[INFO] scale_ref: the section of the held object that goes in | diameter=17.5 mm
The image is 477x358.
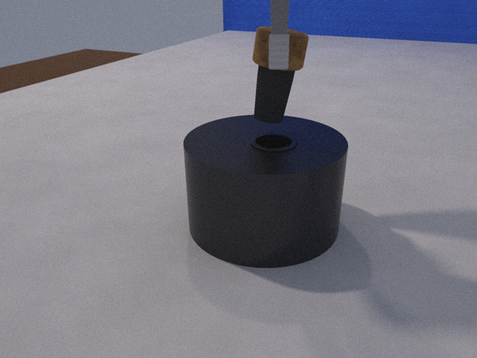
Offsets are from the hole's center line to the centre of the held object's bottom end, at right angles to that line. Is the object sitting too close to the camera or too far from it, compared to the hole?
Too far

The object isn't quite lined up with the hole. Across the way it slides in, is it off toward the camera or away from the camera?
away

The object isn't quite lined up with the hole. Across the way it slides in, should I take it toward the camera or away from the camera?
toward

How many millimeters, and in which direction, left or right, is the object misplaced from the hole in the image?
3 mm, left

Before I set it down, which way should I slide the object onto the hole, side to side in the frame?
Right

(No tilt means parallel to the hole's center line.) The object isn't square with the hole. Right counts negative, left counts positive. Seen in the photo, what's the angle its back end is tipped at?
-8°
